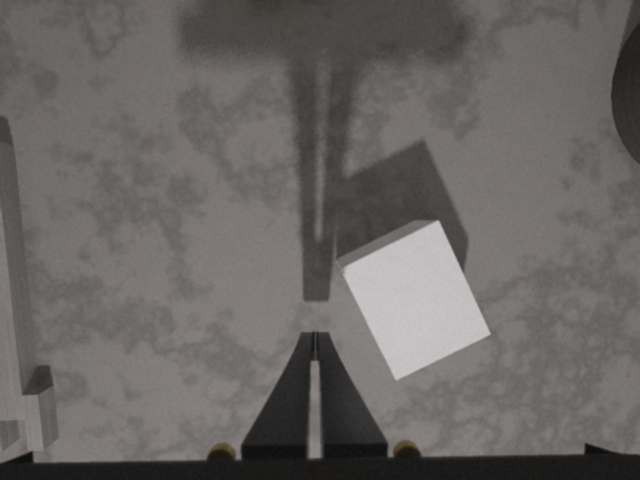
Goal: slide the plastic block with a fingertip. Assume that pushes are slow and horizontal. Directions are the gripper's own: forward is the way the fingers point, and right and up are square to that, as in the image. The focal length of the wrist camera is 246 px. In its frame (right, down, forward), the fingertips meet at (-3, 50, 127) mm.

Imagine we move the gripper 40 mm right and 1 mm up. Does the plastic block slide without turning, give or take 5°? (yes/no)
no

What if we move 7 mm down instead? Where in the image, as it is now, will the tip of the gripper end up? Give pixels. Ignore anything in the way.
(315, 349)

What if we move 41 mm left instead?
(234, 336)
